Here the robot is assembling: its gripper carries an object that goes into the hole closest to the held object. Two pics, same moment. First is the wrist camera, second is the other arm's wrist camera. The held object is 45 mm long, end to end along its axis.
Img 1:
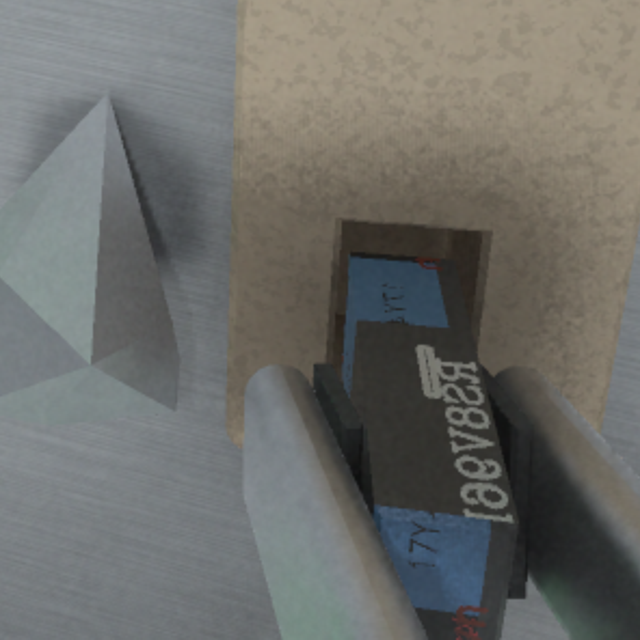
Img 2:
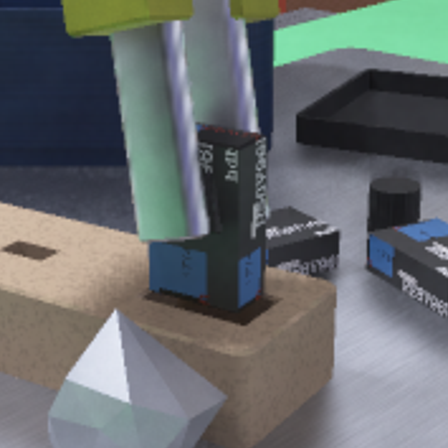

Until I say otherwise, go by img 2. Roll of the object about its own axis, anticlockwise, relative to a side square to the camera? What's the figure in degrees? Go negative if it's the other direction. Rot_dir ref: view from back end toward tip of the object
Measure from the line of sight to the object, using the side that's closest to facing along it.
-33
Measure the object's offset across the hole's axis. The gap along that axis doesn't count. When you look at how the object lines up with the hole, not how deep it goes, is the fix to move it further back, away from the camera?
Yes
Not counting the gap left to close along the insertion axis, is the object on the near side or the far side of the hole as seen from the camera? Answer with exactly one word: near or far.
near
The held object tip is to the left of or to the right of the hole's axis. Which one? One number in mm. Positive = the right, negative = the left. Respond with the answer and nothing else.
0
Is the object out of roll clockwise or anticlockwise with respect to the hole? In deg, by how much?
0°
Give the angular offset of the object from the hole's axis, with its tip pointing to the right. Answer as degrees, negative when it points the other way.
0
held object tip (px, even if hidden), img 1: (393, 337)
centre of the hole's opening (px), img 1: (402, 330)
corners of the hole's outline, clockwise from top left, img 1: (342, 224), (484, 235), (459, 430), (328, 416)
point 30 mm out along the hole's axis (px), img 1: (428, 500)
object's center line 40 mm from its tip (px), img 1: (428, 586)
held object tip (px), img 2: (206, 294)
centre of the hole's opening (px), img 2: (208, 297)
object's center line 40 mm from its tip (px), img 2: (205, 149)
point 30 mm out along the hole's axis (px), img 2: (207, 190)
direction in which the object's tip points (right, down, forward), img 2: [0.03, 0.91, 0.41]
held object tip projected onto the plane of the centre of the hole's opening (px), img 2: (206, 299)
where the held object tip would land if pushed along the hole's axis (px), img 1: (392, 331)
